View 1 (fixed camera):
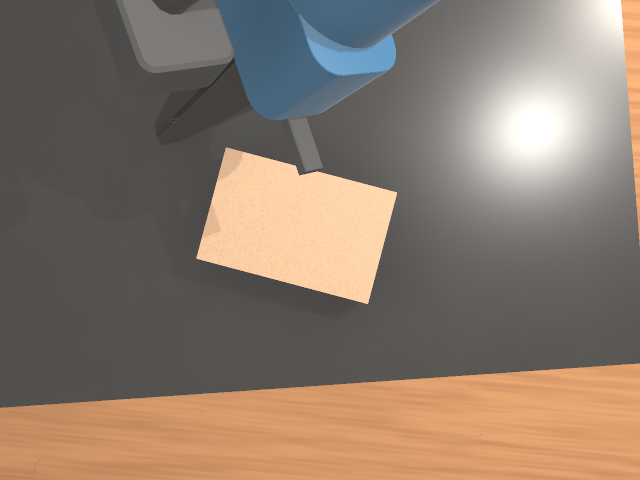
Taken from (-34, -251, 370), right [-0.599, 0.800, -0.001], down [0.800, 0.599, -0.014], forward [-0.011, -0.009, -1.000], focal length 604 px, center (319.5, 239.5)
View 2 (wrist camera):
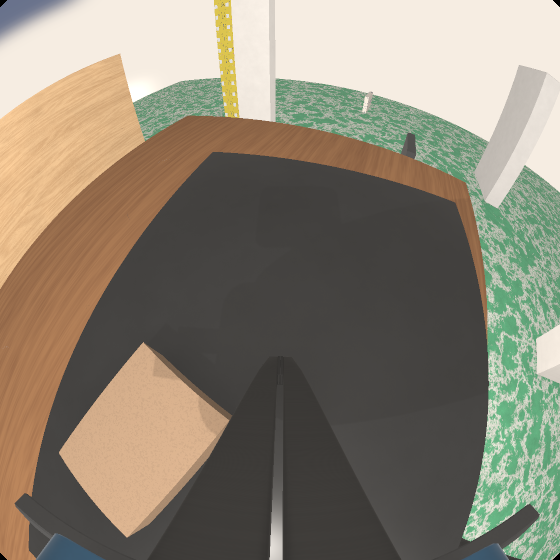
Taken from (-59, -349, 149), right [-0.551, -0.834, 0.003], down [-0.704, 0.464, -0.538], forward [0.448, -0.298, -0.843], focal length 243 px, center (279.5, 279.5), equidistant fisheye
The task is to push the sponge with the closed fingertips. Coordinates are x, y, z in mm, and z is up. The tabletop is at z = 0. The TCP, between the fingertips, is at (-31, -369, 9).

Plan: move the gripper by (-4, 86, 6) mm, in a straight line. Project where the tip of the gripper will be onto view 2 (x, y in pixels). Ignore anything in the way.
(155, 435)

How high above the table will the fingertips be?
15 mm

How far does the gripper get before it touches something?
About 24 mm

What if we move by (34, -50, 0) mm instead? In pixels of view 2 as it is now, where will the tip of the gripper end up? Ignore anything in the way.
(314, 279)

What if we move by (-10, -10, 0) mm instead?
(305, 364)

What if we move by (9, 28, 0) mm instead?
(231, 372)

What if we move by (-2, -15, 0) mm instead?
(302, 349)
